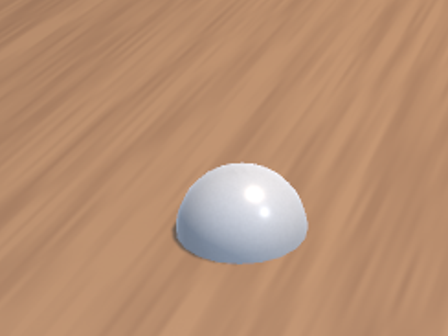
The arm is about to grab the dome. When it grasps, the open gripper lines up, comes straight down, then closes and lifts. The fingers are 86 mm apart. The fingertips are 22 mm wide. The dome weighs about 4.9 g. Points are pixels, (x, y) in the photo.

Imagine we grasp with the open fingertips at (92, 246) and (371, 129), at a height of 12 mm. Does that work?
No
